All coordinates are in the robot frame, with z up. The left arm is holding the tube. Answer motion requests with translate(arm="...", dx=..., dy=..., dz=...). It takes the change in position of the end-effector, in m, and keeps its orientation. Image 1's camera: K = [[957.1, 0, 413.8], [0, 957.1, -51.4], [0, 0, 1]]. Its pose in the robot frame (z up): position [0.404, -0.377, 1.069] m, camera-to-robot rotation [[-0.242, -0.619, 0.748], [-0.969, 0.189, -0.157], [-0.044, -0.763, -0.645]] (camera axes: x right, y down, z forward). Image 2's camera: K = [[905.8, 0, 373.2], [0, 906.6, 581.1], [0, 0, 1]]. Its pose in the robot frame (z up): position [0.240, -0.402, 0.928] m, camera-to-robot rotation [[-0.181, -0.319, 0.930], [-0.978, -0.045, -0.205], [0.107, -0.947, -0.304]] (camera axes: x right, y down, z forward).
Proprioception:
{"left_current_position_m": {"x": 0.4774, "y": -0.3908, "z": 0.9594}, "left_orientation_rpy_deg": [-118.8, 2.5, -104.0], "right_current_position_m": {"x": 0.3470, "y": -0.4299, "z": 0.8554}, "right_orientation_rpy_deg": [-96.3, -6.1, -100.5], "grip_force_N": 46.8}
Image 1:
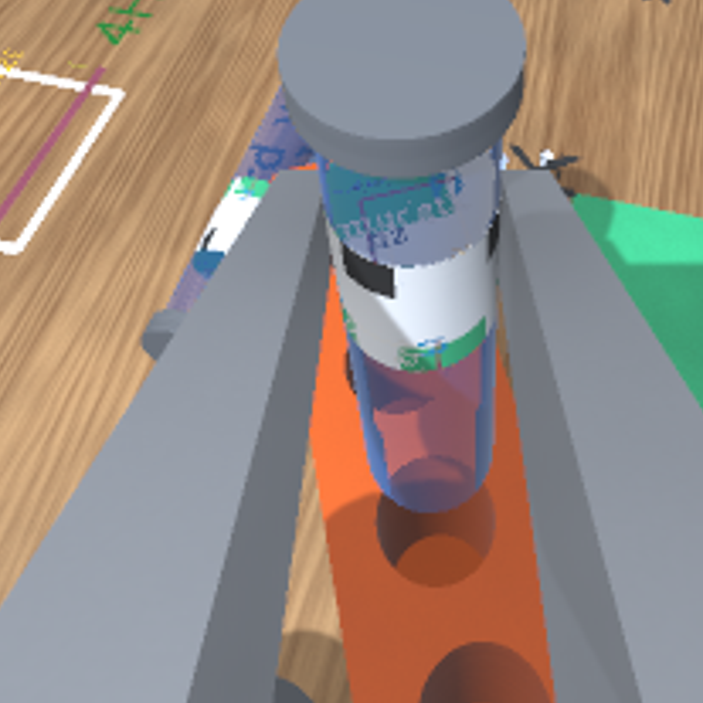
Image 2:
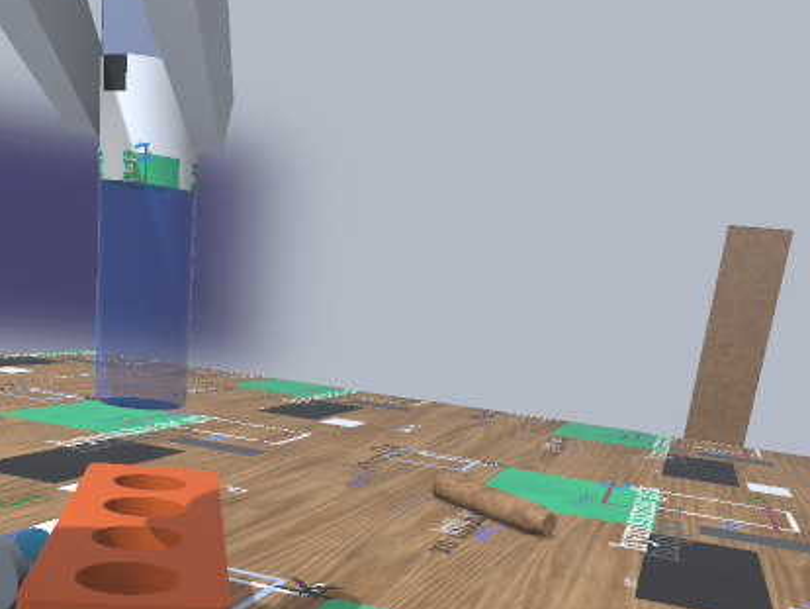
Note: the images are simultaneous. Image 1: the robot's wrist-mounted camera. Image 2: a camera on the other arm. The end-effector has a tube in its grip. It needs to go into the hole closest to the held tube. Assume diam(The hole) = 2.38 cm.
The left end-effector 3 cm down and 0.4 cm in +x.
translate(arm="left", dx=0.0040, dy=0.0000, dz=-0.0300)
